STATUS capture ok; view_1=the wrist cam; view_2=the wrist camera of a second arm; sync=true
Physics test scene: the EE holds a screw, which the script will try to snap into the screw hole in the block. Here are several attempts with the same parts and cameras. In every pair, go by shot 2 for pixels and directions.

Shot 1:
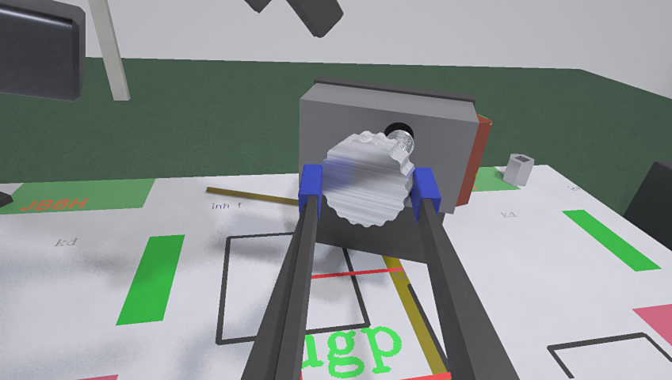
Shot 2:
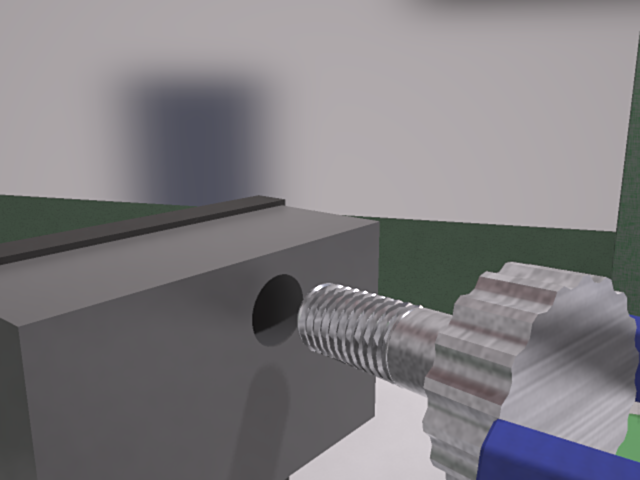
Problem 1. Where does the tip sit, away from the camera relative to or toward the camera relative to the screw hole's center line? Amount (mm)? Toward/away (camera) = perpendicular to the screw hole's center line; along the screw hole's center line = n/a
1.0 mm away
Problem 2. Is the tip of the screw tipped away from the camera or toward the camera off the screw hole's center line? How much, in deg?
13 deg away
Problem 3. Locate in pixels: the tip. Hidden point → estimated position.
(323, 316)
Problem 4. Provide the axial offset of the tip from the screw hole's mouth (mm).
12.2

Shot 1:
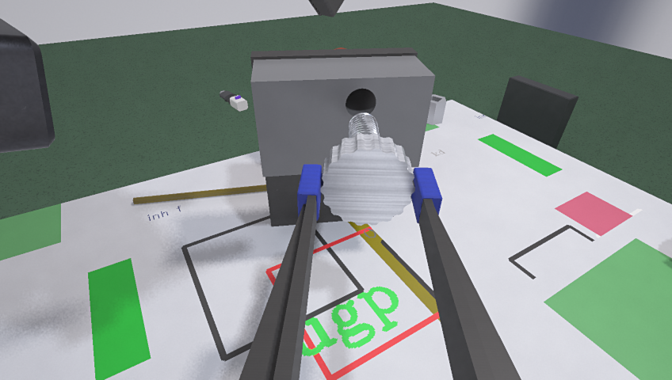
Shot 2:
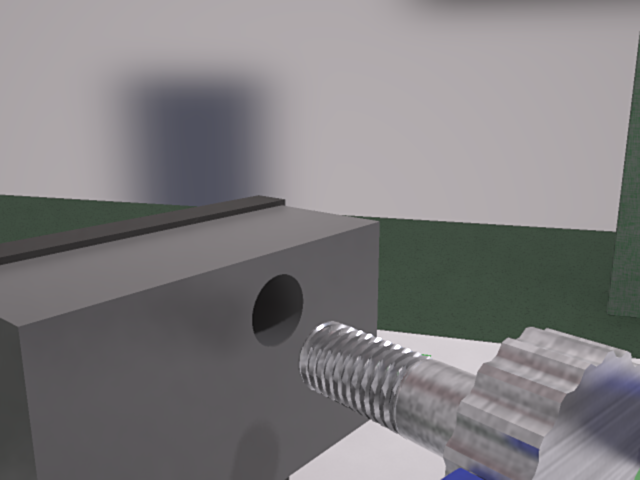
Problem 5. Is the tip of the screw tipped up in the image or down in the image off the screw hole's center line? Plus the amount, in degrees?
3 deg up
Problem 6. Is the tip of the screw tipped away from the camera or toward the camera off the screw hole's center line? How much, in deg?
9 deg away
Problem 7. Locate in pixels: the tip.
(324, 354)
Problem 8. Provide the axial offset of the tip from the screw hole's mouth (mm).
14.8

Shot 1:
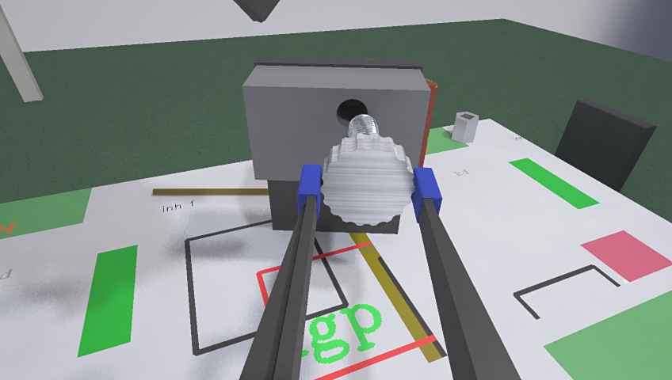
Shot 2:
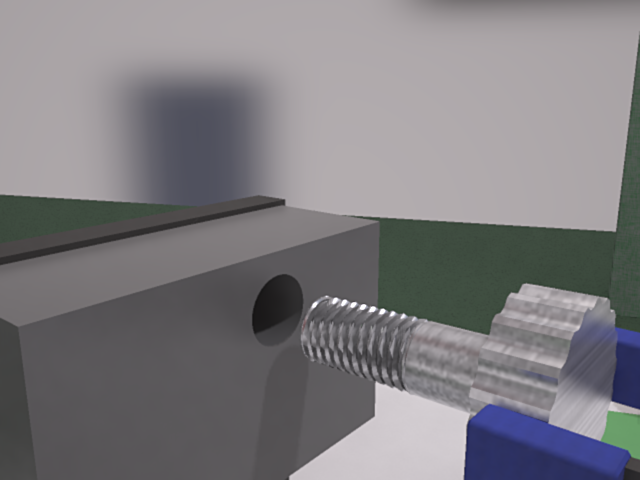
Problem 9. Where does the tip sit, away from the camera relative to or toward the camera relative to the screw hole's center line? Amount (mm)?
7.3 mm away
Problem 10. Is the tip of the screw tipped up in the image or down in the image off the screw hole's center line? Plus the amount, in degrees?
1 deg down
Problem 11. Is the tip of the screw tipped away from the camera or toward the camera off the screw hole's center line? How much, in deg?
1 deg away
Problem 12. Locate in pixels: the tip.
(319, 328)
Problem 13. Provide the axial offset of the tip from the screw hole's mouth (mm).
7.5

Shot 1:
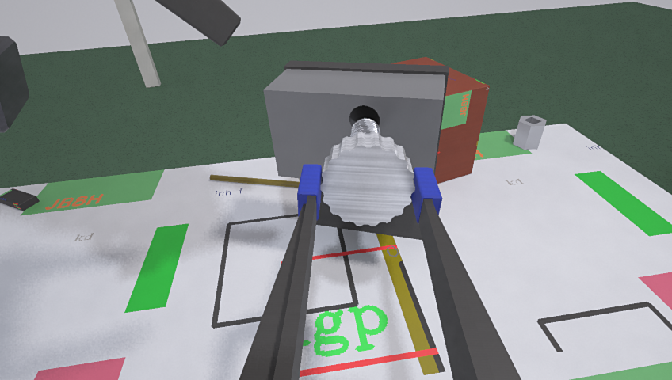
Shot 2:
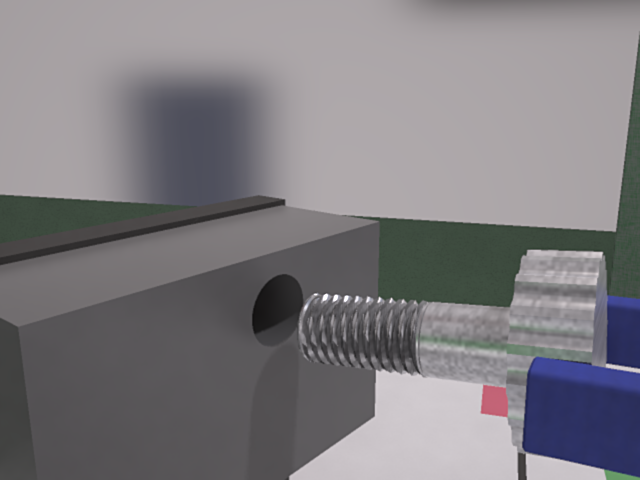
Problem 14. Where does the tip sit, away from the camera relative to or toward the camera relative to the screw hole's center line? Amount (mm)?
3.3 mm away
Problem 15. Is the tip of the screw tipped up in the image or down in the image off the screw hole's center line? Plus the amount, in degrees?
10 deg down
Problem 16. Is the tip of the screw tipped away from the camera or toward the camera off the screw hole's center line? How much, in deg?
8 deg toward
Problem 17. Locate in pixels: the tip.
(312, 327)
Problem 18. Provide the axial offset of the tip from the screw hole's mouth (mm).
8.5
